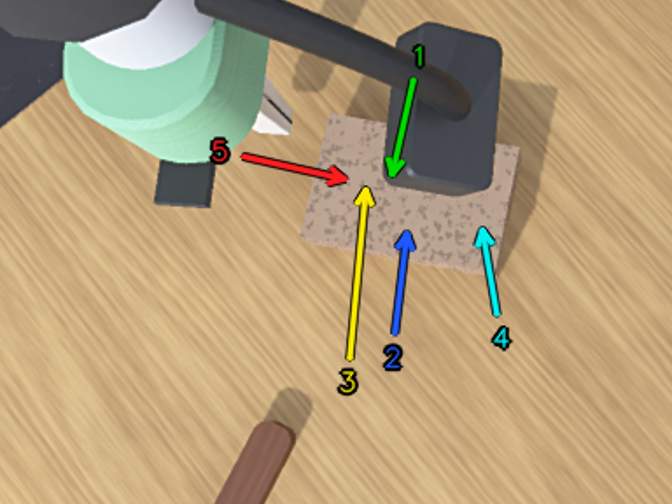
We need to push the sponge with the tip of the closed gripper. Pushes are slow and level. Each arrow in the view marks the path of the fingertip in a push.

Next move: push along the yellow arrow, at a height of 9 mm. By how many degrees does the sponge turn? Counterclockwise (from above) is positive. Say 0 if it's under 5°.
-30

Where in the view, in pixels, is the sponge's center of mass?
[414, 196]

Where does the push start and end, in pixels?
From [349, 358] to [365, 189]
